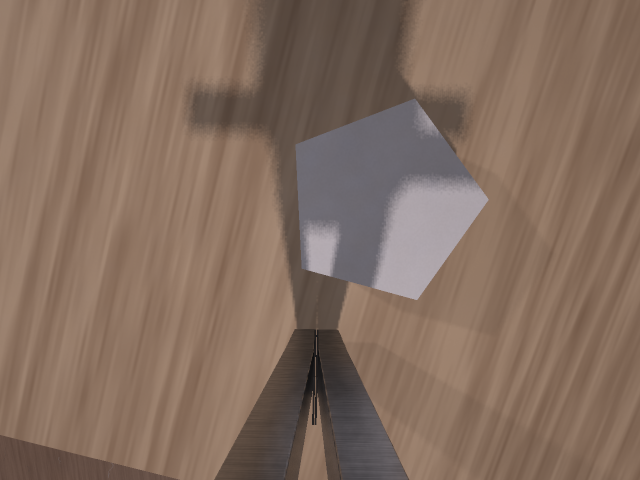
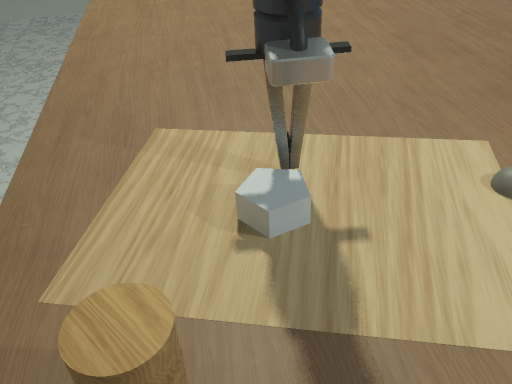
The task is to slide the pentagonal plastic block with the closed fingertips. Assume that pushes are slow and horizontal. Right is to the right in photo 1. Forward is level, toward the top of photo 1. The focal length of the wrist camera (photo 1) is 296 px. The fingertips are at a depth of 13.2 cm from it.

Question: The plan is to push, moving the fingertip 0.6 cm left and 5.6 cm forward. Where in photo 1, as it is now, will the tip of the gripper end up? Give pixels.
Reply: (302, 221)

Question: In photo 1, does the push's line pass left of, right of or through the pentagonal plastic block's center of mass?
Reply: Left of it

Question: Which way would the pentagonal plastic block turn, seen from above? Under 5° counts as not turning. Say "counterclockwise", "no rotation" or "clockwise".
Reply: clockwise
